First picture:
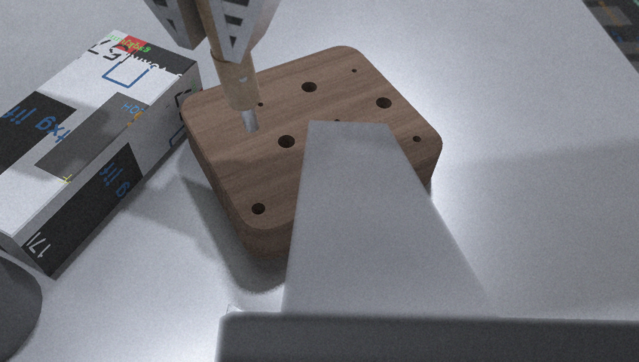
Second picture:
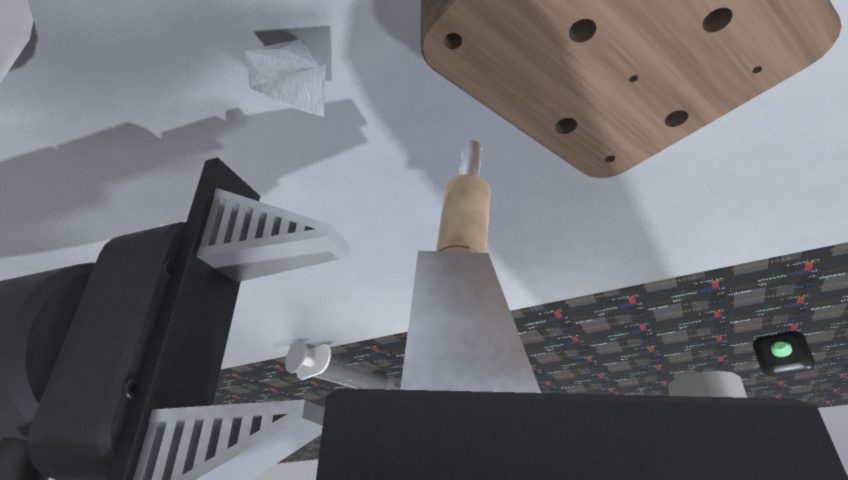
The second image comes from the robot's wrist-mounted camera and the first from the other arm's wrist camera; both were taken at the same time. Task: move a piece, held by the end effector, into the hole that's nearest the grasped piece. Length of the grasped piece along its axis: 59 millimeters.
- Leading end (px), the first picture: [252, 127]
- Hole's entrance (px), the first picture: [258, 208]
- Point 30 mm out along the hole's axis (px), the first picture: [252, 155]
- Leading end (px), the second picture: [472, 147]
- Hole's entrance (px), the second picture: [452, 41]
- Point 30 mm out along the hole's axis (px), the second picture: [455, 120]
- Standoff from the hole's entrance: 39 mm
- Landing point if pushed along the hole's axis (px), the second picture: [466, 38]
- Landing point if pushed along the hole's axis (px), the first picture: [260, 200]

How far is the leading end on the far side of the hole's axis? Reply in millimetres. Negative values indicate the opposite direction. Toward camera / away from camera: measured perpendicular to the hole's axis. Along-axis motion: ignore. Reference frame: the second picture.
-1

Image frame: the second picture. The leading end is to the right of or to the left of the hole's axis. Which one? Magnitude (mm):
4 mm right

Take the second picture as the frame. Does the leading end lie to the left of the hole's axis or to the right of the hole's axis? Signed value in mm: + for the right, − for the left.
+4

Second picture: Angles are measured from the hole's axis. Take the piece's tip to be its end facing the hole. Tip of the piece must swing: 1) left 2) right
1

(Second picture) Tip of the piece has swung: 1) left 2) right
2

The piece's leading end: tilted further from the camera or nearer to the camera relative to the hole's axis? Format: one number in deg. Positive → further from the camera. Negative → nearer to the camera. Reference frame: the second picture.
+4.1

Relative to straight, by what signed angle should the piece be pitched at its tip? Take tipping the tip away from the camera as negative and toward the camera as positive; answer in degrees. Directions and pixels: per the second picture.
+4.1°
